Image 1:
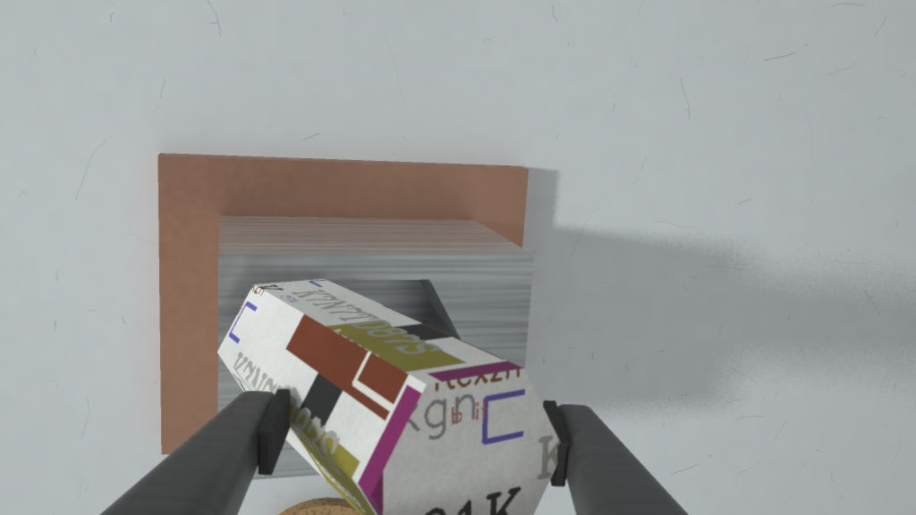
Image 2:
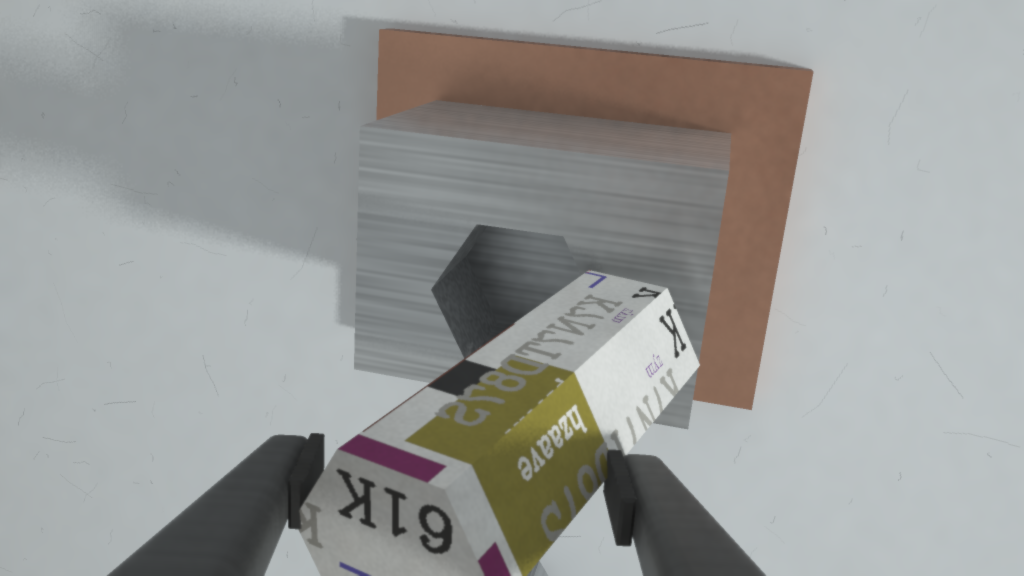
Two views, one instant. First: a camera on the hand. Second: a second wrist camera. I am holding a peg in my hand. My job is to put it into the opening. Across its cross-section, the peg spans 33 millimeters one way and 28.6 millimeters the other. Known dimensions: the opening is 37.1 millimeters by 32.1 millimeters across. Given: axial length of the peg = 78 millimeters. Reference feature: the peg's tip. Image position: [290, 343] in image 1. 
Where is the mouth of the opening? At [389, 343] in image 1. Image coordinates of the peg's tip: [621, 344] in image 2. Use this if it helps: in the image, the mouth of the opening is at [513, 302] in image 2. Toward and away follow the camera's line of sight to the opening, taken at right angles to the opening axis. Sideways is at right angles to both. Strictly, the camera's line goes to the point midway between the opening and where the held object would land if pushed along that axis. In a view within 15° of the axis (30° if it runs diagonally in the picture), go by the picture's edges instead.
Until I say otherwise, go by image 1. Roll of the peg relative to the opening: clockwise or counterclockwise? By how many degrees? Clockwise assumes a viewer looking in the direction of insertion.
counterclockwise, 1.0 degrees
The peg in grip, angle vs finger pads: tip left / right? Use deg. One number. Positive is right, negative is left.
-29.8
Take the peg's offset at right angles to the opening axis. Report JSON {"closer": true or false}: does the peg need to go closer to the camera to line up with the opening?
{"closer": false}
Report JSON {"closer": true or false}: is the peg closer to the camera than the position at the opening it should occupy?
{"closer": true}
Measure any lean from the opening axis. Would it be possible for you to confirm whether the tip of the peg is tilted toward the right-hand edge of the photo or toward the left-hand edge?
It is tilted toward the left-hand edge.
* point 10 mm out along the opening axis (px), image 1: [397, 357]
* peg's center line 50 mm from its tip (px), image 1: [388, 411]
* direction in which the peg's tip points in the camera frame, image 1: [-0.52, -0.14, 0.85]
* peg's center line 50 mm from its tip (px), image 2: [497, 460]
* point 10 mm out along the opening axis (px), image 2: [502, 318]
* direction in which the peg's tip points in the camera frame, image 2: [0.49, -0.30, 0.82]
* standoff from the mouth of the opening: 0.0064 m
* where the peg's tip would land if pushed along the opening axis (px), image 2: [624, 333]
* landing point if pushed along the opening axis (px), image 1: [288, 334]
